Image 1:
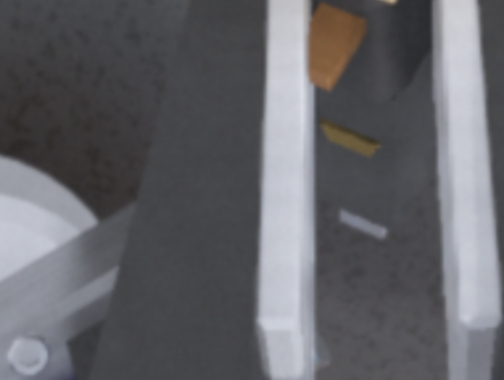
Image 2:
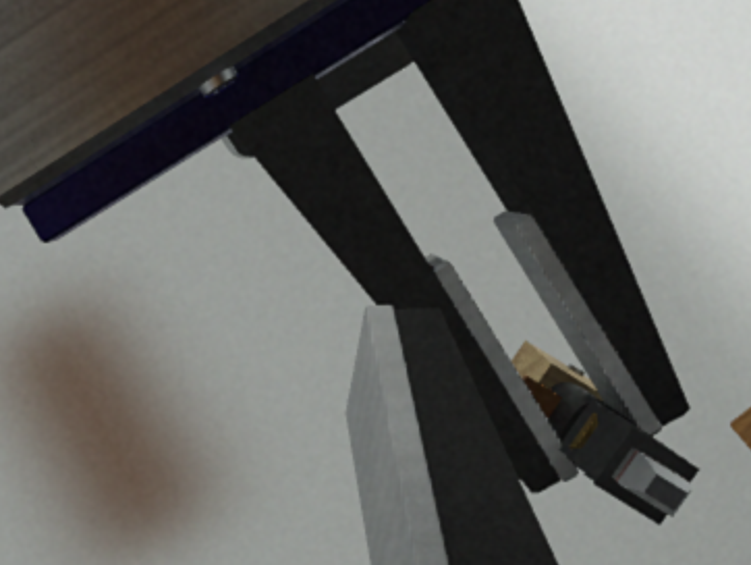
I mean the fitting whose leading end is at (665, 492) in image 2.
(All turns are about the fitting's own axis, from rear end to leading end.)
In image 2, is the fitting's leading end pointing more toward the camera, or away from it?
Toward

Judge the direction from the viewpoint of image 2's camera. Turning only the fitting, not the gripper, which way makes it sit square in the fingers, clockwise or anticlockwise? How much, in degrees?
Clockwise, 27°

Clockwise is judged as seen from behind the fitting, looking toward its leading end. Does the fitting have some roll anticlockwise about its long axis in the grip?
No

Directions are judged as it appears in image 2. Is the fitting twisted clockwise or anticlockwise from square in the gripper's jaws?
Anticlockwise

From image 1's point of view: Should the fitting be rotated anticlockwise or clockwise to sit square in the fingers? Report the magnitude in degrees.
Anticlockwise, 27°
